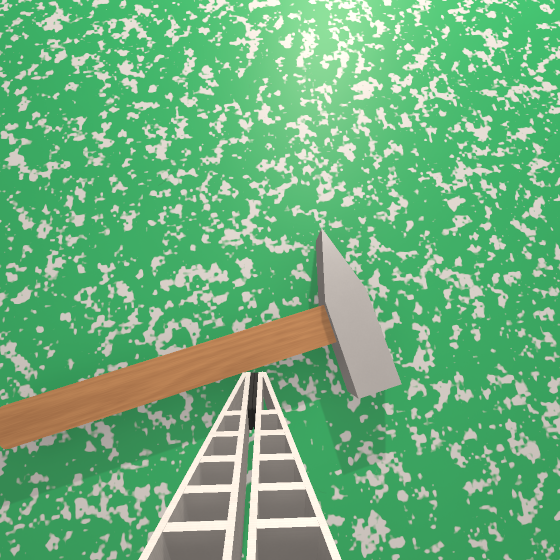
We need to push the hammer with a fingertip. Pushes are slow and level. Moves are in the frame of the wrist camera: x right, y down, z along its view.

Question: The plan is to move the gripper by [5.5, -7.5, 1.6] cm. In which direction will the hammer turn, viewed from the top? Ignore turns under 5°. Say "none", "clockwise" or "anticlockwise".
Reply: clockwise
